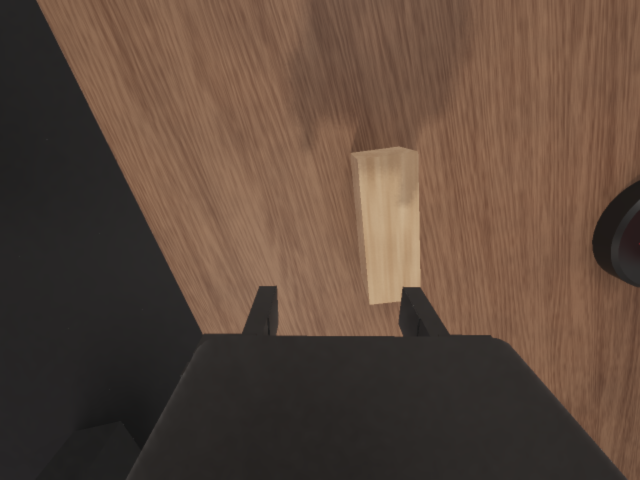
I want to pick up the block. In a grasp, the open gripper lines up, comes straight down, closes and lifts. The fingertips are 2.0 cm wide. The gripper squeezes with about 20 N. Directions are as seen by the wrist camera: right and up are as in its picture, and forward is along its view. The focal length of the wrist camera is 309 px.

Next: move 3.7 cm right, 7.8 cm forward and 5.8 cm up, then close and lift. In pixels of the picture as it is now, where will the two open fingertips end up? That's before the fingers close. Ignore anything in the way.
(345, 200) and (423, 200)

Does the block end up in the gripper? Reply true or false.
true
